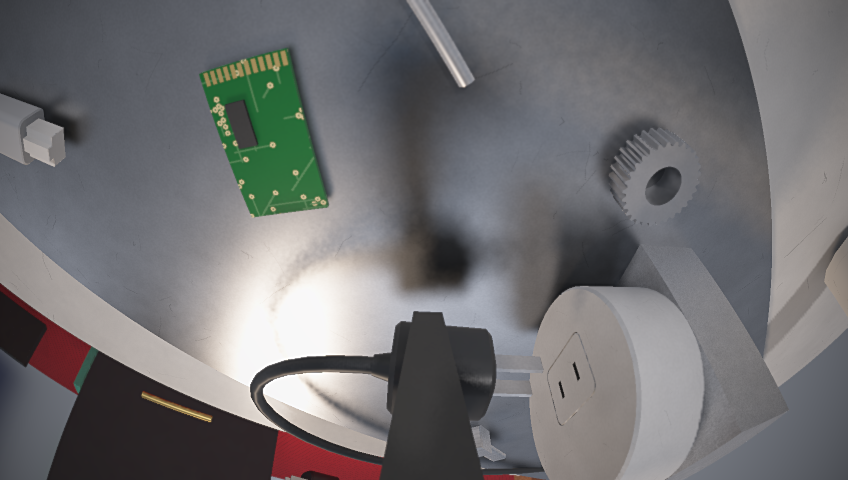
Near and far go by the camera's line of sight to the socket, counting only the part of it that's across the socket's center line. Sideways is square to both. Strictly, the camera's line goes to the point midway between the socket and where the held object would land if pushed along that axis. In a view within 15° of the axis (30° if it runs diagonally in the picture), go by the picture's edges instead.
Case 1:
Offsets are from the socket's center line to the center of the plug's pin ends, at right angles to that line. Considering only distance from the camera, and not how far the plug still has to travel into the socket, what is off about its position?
It is too far from the camera
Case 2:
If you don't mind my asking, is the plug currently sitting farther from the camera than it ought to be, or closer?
farther
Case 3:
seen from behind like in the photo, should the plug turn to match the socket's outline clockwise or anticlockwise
clockwise
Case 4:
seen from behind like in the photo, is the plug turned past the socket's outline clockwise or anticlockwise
anticlockwise
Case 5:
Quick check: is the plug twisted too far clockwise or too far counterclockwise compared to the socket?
counterclockwise
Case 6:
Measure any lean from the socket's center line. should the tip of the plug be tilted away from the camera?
yes
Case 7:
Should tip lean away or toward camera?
away
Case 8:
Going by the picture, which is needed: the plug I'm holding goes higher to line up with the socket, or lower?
lower
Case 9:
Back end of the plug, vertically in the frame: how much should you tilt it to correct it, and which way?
4°, down
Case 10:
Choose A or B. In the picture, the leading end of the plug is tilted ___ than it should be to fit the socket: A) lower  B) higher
A
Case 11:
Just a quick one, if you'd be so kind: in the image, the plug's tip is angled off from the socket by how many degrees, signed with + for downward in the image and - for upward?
+4°
